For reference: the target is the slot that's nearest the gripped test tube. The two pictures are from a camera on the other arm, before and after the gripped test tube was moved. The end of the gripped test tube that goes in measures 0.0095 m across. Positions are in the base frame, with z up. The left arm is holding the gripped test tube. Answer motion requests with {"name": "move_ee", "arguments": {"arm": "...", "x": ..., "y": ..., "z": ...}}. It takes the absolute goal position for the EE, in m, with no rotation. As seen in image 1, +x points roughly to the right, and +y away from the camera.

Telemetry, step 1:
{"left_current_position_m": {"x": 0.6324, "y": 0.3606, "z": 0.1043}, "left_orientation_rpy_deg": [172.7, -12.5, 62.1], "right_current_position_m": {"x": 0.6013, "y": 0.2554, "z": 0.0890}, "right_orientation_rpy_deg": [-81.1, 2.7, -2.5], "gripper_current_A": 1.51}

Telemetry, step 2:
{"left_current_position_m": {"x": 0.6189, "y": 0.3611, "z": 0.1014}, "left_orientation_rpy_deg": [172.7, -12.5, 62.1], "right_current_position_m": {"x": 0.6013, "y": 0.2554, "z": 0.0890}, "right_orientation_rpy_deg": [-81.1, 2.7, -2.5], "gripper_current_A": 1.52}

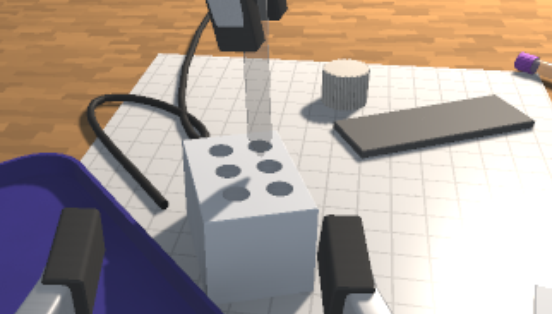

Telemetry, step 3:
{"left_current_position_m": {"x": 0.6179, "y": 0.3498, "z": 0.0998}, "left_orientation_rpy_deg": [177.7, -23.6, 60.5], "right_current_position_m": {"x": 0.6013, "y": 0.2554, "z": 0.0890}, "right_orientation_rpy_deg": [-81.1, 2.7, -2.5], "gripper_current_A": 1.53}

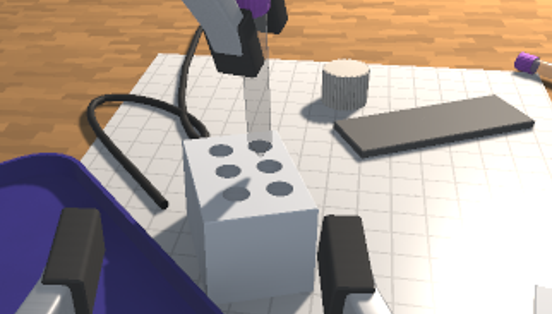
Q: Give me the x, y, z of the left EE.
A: {"x": 0.6179, "y": 0.3498, "z": 0.0998}
